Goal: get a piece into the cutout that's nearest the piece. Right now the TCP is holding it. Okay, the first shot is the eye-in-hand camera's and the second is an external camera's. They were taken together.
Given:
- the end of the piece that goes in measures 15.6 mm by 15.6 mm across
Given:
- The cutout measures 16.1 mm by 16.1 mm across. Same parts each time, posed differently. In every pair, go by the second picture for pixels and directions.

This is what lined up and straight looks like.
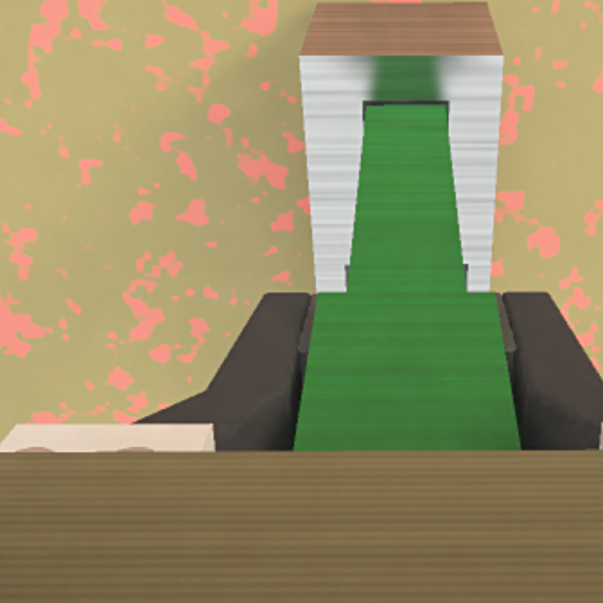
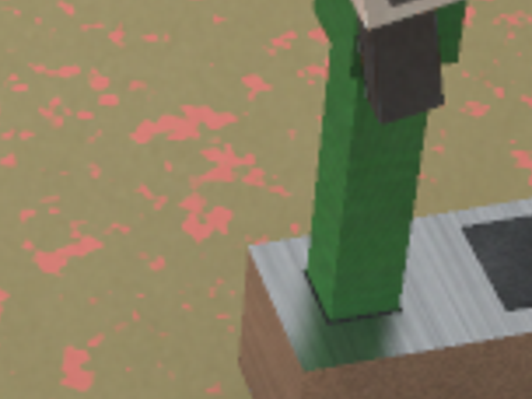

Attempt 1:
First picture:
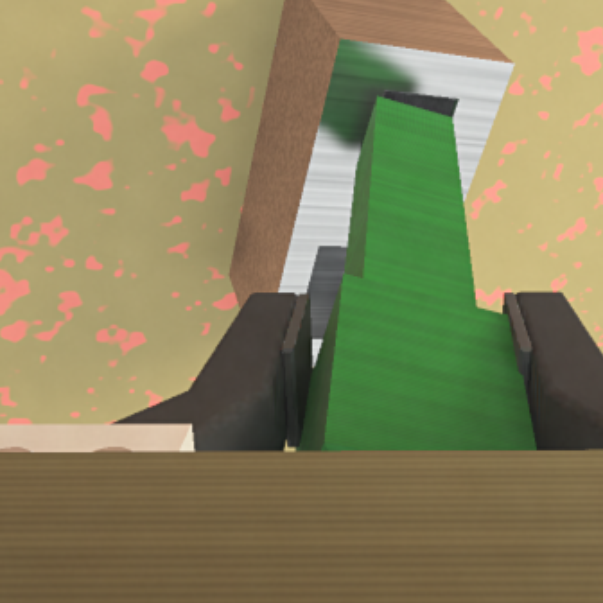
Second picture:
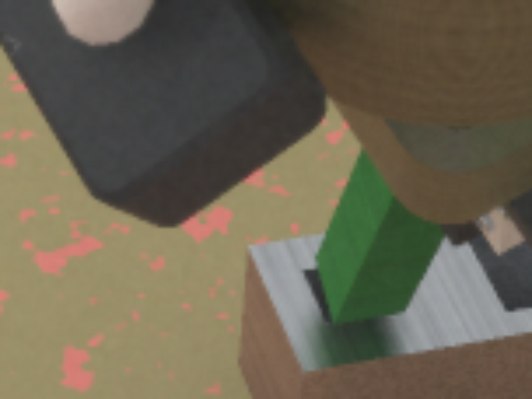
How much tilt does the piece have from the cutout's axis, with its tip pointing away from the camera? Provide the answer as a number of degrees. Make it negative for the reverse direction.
20.0
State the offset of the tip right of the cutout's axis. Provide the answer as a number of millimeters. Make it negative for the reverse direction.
1.3
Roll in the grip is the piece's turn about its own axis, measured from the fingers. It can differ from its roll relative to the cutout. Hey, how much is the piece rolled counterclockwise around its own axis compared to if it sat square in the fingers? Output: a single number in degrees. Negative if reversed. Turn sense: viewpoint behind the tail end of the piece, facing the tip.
-17.2
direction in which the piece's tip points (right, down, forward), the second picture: [-0.06, 0.44, 0.89]

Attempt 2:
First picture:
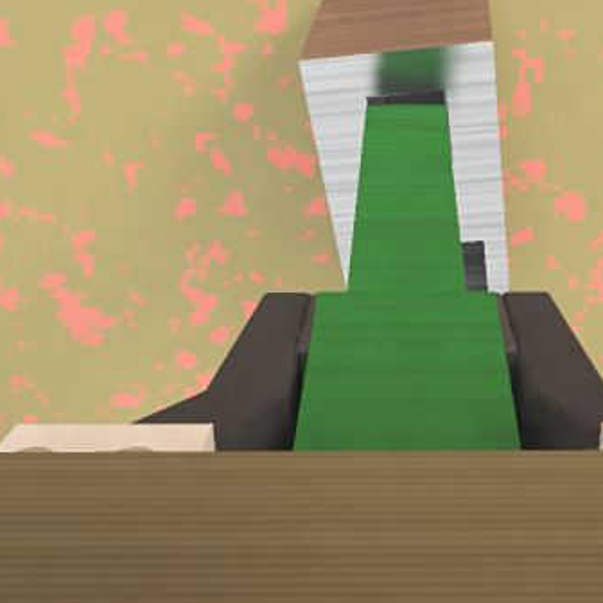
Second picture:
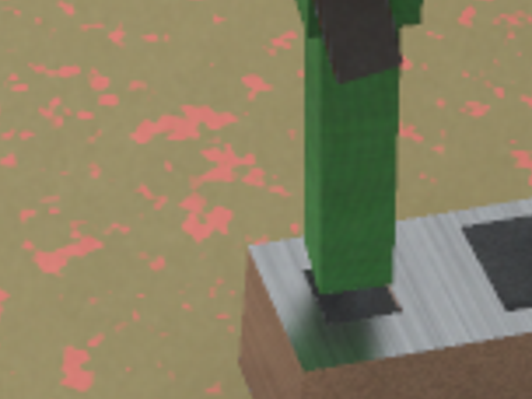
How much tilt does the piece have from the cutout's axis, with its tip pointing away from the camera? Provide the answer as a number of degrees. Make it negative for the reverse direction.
-1.5
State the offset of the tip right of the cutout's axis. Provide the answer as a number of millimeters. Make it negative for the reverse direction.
-1.4
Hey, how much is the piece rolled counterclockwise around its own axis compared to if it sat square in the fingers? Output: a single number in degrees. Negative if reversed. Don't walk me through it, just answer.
0.0
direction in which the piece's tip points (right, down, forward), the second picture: [0.09, 0.76, 0.64]

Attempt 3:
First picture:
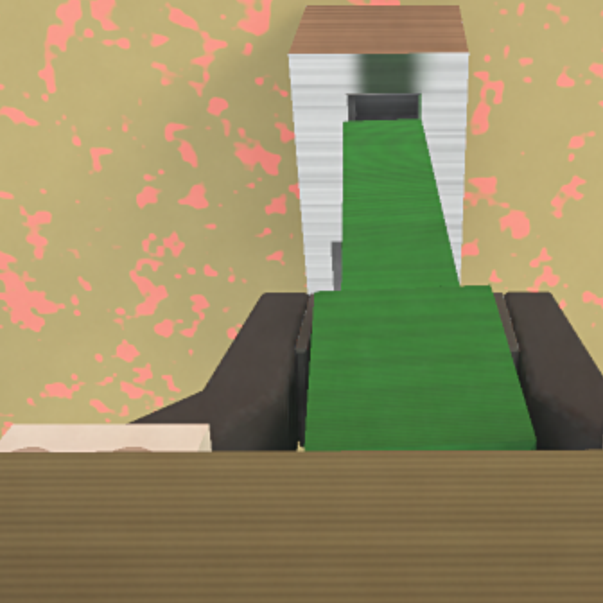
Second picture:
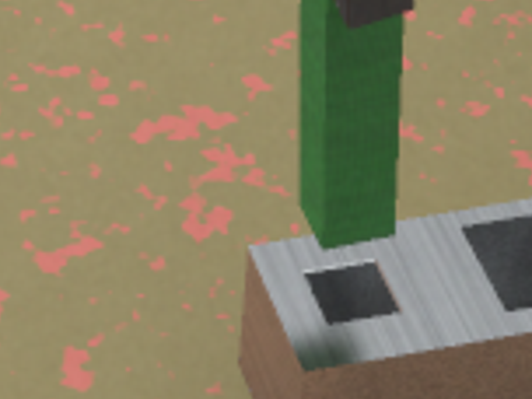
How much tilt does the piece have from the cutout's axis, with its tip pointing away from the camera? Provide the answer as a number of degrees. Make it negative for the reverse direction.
-2.0
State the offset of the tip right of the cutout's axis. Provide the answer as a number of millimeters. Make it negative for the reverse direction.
-3.1
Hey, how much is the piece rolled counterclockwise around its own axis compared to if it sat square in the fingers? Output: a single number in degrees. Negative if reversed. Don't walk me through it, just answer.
0.1
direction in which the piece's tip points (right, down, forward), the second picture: [0.08, 0.77, 0.64]

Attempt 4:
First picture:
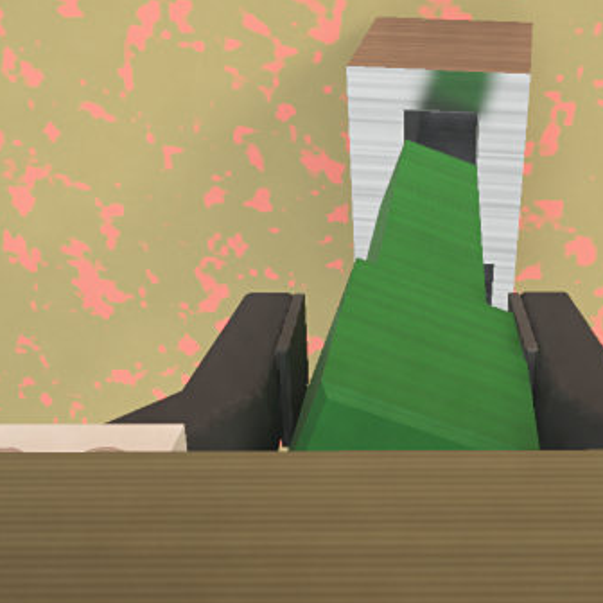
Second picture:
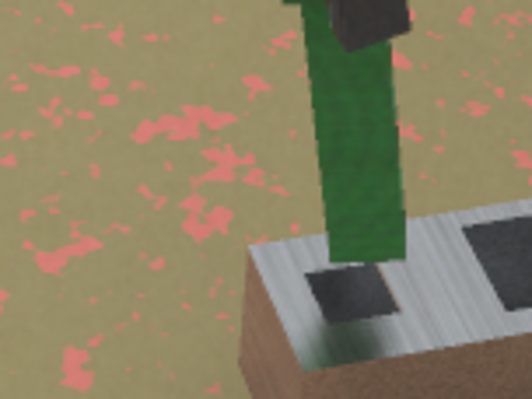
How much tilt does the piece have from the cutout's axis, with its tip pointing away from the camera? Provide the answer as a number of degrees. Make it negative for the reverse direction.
-0.8
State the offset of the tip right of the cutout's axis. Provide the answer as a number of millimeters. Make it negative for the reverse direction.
1.9
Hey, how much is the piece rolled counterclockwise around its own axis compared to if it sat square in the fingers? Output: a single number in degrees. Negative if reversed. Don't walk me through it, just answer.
-20.4
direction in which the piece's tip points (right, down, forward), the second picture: [0.18, 0.76, 0.63]
